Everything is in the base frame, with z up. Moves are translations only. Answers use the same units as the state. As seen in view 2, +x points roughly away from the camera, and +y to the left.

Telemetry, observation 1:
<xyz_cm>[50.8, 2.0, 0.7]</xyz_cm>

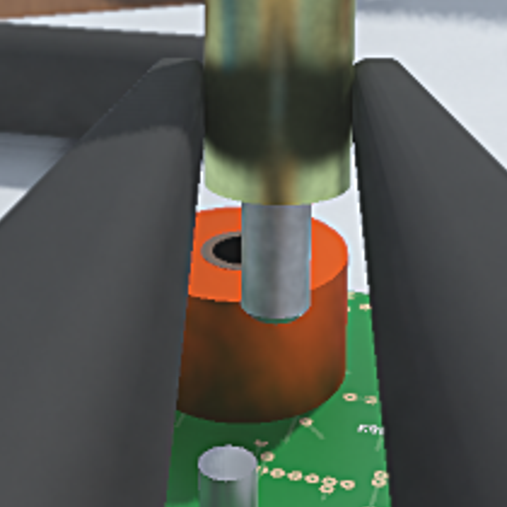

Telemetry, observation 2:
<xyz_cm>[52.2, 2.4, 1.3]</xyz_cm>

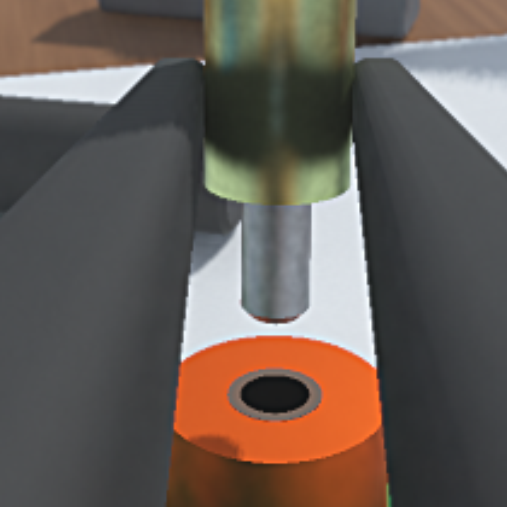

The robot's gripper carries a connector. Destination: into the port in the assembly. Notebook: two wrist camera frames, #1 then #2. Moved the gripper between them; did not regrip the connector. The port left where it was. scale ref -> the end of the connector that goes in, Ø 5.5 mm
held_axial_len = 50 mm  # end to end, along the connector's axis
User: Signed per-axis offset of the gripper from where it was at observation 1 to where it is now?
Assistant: [1.4, 0.4, 0.6]

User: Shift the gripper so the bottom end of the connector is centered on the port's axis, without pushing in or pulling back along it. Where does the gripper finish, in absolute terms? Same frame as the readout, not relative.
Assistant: [52.3, 2.4, 1.3]

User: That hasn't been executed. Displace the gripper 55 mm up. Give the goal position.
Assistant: [52.2, 2.4, 6.8]
